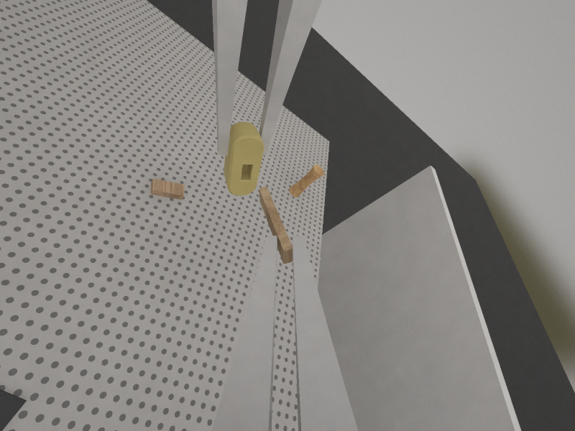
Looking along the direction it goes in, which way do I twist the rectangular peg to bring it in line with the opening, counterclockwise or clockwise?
Twist it 13° clockwise.
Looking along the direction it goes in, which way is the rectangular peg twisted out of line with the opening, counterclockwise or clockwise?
It's twisted 13° counterclockwise out of line.
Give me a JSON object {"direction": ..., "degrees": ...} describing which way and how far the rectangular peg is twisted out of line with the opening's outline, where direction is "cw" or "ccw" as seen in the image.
{"direction": "ccw", "degrees": 13}
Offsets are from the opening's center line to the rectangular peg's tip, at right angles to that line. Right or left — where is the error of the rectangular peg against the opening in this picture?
Right
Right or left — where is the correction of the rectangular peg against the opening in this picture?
Left
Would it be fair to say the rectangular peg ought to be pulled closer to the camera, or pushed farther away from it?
pushed
